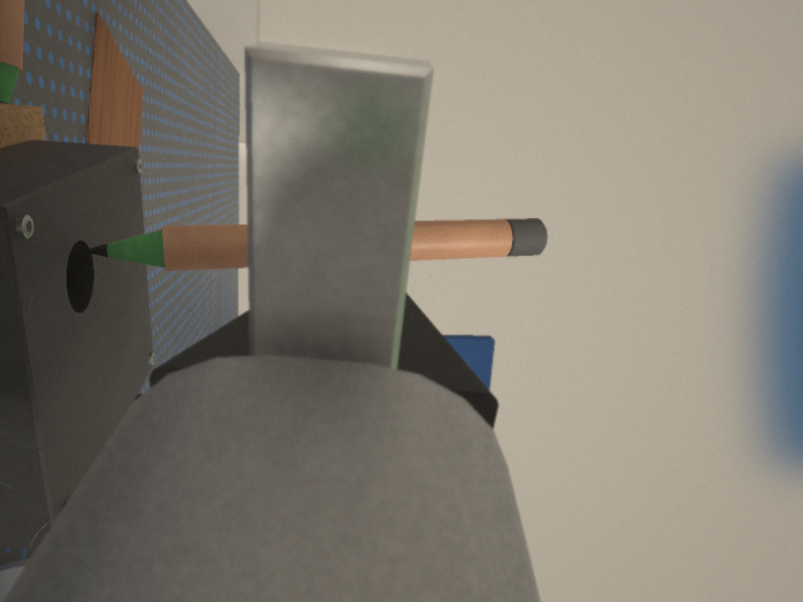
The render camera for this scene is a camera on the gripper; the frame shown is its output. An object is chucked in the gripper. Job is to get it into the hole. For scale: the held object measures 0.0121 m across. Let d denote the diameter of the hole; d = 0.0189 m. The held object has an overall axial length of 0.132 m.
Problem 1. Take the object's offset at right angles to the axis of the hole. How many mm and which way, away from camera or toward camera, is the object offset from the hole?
1.5 mm toward the camera.
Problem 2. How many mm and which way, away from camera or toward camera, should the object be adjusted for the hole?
1.5 mm away from the camera.
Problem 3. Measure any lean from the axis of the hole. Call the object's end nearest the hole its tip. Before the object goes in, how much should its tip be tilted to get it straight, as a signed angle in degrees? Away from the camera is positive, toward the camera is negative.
+9°
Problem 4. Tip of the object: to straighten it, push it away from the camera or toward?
Away
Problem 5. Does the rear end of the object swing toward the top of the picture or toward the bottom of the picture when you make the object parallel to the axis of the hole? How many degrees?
down, 5°
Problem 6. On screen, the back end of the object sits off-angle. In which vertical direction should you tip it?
Down
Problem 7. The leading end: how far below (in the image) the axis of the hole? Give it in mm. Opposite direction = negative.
-6.7
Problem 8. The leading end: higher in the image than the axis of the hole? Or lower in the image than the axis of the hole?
higher
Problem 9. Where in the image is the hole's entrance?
(81, 276)
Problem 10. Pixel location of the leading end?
(88, 251)
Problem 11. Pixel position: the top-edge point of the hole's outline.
(81, 240)
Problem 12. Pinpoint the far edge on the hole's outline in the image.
(93, 276)
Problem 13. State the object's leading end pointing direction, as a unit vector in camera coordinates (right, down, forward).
[-0.95, 0.06, -0.31]
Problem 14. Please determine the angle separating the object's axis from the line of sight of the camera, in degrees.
80°
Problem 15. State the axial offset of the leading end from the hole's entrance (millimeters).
2.3 mm
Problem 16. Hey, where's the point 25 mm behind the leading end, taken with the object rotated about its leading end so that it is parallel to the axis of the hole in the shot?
(190, 255)
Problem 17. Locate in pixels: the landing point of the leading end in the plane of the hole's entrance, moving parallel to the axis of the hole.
(79, 250)
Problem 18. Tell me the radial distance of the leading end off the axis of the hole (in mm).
6.9 mm
